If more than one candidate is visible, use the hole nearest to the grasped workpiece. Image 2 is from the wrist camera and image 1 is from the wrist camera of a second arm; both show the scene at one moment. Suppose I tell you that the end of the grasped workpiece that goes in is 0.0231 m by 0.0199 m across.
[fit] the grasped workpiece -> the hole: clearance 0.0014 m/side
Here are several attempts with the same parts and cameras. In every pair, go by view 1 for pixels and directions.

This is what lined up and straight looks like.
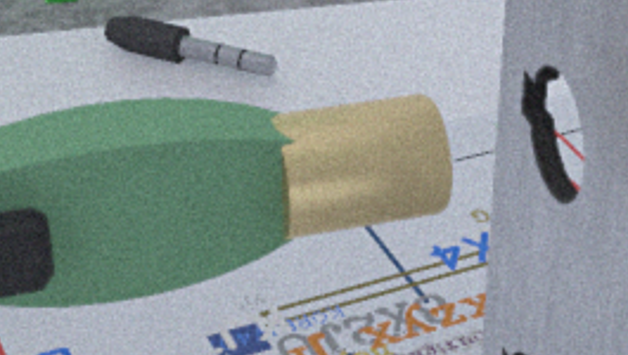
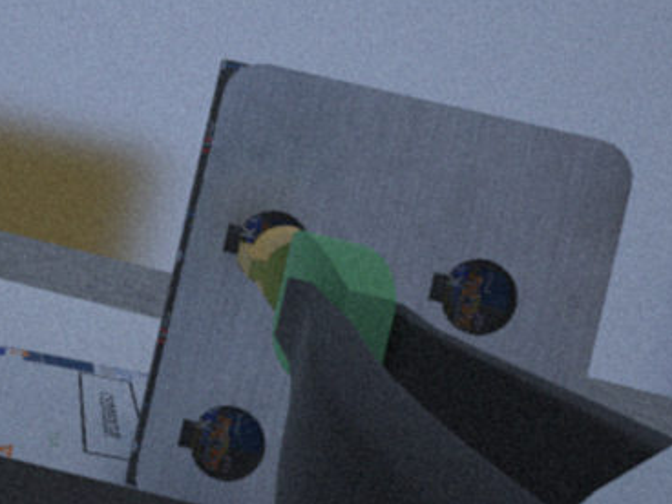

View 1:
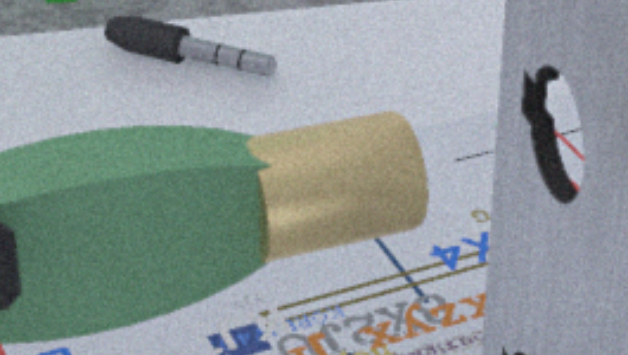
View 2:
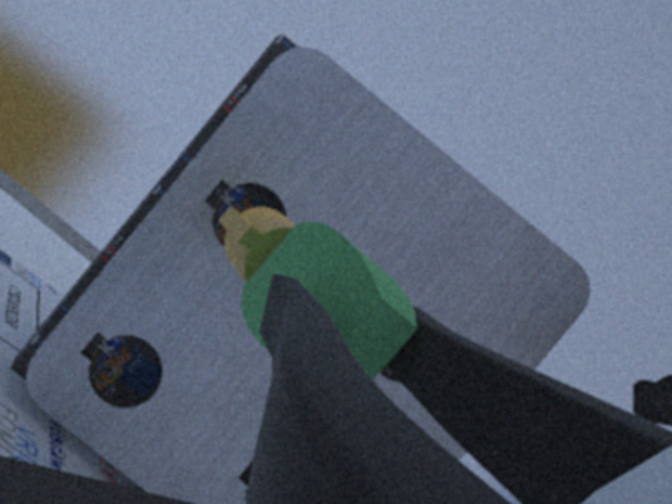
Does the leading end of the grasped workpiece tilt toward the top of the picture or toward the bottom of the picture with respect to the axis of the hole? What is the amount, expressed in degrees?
Up, 2 degrees
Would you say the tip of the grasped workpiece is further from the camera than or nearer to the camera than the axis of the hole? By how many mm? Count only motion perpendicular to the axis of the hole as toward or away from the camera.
Further, 1 mm
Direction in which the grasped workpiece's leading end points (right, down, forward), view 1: [0.91, -0.18, 0.38]

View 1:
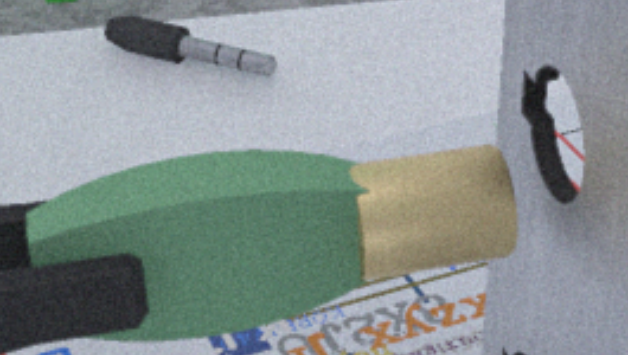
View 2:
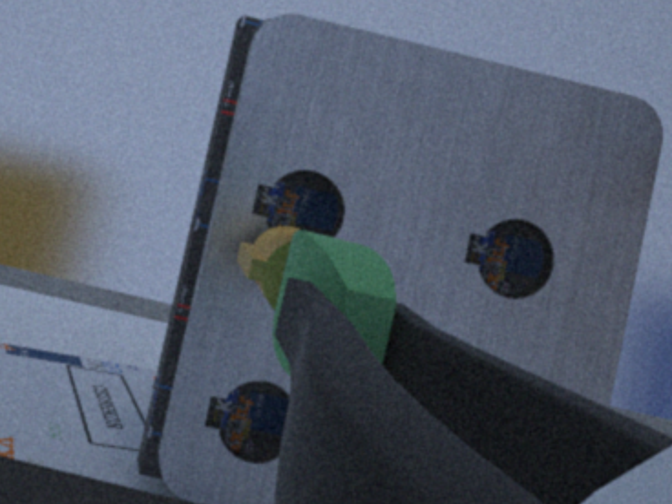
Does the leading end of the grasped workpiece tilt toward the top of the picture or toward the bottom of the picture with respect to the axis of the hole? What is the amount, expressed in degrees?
Down, 1 degree
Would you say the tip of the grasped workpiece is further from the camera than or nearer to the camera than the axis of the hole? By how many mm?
Further, 12 mm
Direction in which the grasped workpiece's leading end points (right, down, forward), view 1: [0.96, -0.14, 0.24]

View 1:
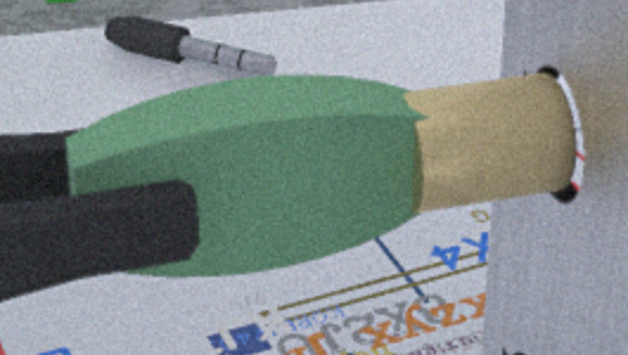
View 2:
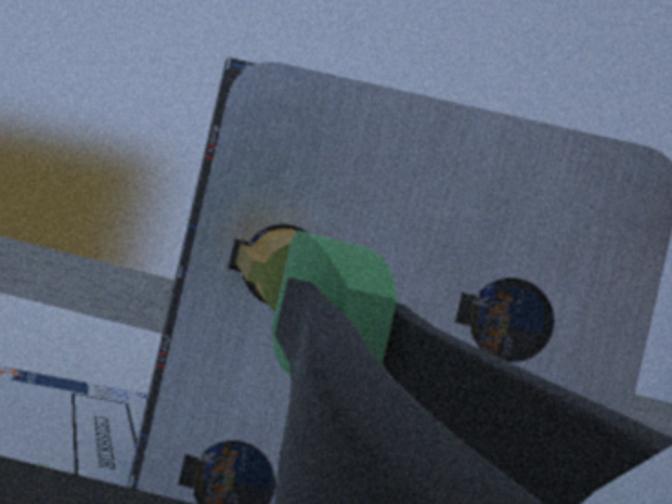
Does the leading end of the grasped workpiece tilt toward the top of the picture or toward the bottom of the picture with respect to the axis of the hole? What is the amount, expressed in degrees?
0 degrees
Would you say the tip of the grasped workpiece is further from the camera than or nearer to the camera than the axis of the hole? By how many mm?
0 mm
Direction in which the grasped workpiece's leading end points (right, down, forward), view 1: [0.93, -0.13, 0.33]

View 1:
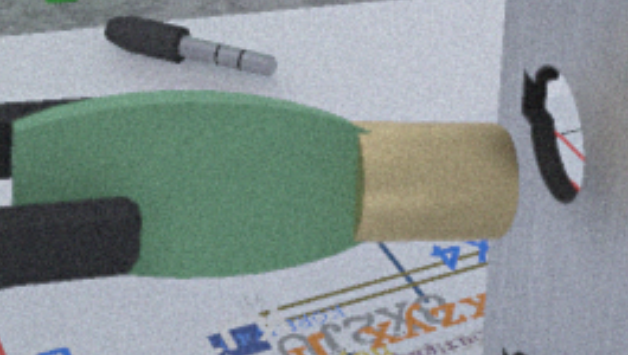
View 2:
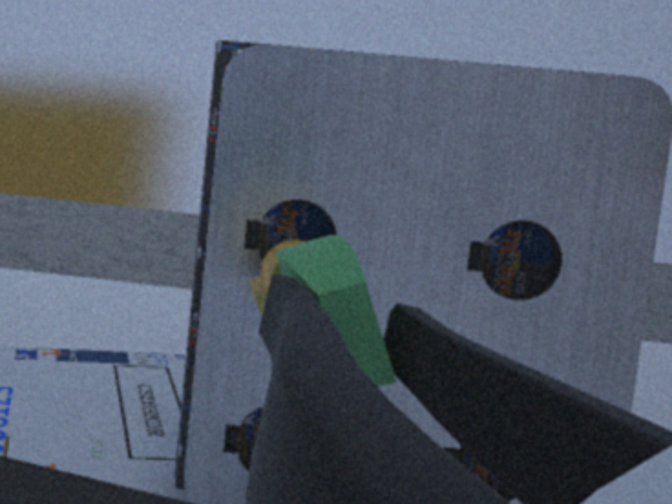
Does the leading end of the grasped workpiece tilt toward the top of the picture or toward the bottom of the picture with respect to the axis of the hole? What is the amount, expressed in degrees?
Down, 8 degrees
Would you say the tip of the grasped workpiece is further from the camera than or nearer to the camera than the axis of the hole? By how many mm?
Further, 6 mm
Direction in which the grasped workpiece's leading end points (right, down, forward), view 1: [0.94, 0.01, 0.35]
